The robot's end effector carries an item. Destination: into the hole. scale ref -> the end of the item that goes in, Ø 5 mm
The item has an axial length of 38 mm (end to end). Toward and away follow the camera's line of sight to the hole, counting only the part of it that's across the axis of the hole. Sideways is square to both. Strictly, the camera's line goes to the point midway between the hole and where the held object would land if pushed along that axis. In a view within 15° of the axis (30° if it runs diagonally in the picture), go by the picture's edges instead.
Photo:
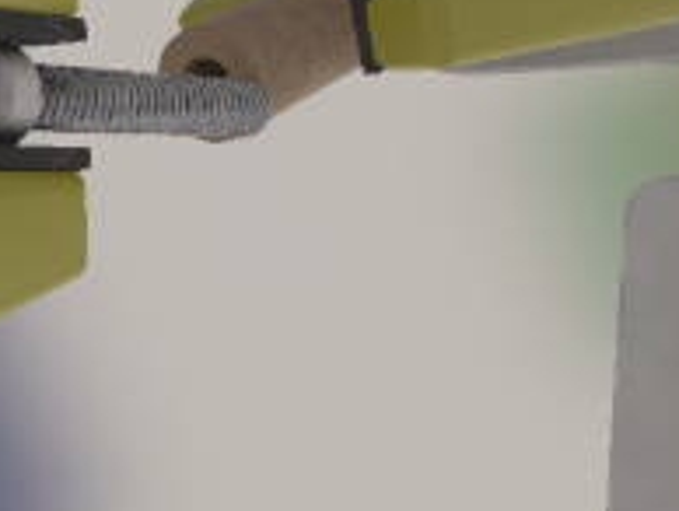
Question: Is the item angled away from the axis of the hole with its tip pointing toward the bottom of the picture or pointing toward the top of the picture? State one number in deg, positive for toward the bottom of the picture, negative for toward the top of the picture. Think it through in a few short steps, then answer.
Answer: Tip at (248, 109)
30 mm back along its center line: (36, 97)
If it were straight, that would be at (53, 218)
The difference has a component of 114.0 px toward the top of the picture
At about 13.92 px/mm, that's 114.0 / 13.92 = 8.2 mm
Its rear end leans asin(8.2 / 30) = 16° that way, so its tip points toward the bottom of the picture
Answer: 16
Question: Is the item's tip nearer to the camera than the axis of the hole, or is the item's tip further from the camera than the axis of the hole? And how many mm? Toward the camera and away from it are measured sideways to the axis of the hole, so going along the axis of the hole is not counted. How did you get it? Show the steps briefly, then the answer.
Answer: Tip at (248, 109), hole at (206, 86)
Gap along the axis ≈ 0.8 mm
Pushed straight in, it lands at (253, 107)
Its miss has a component of 31.3 px nearer to the camera
Scale that way ≈ 9.67 px/mm
Offset = 31.3 / 9.67 = 3.2 mm
Answer: 3.2 mm nearer
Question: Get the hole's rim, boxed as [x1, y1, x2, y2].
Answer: [180, 56, 233, 115]
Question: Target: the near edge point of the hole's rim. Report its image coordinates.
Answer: (228, 74)
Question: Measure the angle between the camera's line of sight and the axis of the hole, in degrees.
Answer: 33
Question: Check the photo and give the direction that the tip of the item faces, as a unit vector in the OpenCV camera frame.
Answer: [0.53, -0.01, 0.85]
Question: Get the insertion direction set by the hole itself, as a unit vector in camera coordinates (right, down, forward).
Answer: [0.49, -0.30, 0.82]
